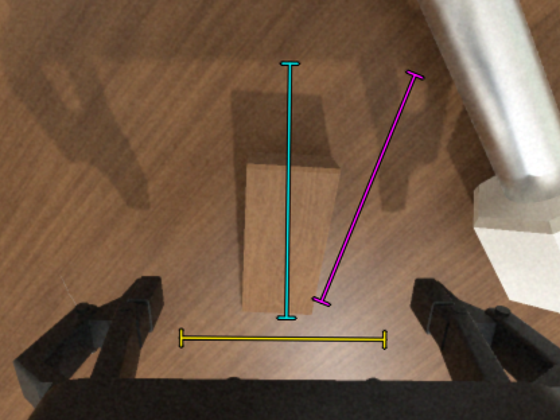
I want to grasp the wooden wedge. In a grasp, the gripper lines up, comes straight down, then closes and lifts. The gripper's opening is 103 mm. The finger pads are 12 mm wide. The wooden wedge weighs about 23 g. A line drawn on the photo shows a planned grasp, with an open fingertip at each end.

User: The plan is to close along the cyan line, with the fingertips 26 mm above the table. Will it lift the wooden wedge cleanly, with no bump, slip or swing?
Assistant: No
